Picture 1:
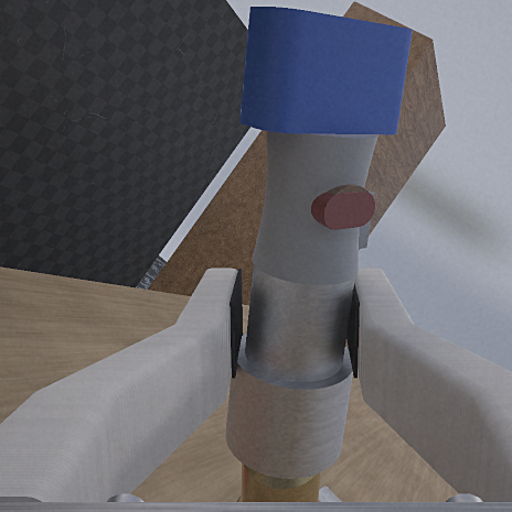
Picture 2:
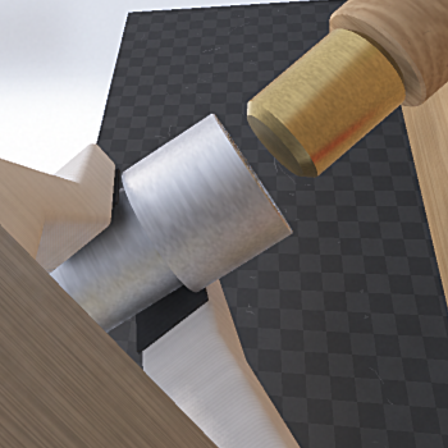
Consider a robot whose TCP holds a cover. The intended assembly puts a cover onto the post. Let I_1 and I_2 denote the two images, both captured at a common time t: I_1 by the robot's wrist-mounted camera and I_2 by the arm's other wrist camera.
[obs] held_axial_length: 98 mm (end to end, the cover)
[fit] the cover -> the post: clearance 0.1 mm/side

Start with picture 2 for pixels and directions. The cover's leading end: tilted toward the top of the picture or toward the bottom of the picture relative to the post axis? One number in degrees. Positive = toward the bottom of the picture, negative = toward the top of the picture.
8
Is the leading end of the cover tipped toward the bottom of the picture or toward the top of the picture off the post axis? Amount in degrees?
8 deg down
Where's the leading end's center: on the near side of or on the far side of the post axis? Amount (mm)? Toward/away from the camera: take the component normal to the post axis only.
3.1 mm to the near side
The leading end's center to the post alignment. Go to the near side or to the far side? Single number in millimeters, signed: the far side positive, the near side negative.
3.1
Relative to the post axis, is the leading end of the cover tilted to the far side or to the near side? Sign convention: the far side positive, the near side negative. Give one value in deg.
-10
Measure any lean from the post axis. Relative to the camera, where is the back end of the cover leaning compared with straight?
Away from the camera
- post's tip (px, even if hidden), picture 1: (282, 446)
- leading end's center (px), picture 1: (283, 436)
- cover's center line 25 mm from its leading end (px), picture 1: (295, 343)
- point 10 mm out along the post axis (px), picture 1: (284, 418)
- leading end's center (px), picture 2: (252, 171)
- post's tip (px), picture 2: (274, 145)
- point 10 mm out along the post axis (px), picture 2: (237, 176)
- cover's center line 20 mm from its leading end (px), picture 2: (169, 224)
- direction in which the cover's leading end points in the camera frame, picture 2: [0.82, -0.55, -0.12]
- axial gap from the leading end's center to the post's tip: 7.5 mm
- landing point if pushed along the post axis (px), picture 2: (280, 147)
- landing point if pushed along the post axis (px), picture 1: (282, 458)
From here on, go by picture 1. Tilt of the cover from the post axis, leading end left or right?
left
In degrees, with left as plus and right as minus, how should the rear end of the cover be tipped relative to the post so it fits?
+3°
